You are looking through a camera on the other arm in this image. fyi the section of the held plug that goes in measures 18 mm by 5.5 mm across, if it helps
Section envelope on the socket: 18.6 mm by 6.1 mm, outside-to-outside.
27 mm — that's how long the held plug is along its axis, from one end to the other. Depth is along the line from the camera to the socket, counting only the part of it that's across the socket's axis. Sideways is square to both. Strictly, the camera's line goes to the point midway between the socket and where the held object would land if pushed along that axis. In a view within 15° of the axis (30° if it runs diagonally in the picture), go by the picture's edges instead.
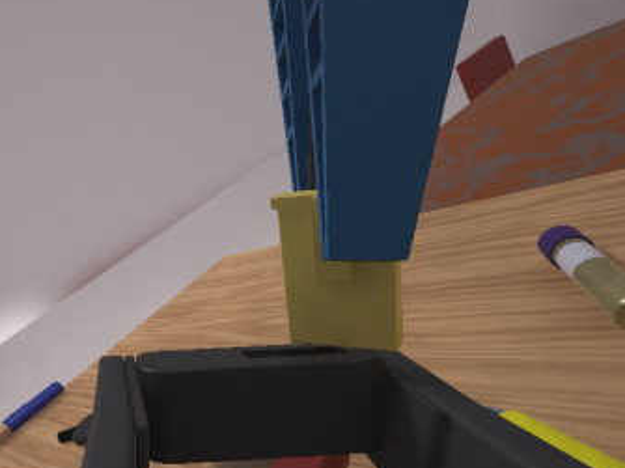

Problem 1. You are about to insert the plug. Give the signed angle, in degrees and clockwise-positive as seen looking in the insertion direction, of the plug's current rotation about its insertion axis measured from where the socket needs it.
+41°

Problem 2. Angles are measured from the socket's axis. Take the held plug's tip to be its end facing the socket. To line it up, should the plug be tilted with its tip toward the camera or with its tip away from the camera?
Tilt it 12° with its tip toward the camera.

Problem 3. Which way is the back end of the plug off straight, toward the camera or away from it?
Toward the camera, by 12°.

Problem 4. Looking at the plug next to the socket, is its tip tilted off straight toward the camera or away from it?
Its tip is tilted off away from the camera.

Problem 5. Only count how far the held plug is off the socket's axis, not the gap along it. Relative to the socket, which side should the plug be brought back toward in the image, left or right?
Left

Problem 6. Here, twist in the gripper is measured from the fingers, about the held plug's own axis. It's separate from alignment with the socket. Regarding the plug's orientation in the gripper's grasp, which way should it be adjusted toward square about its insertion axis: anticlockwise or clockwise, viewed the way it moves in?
Anticlockwise

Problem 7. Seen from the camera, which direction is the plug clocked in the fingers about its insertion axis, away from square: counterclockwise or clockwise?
clockwise

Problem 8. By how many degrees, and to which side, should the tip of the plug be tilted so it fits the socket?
3° to the left

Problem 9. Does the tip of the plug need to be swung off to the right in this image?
No.

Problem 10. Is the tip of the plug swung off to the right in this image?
Yes.
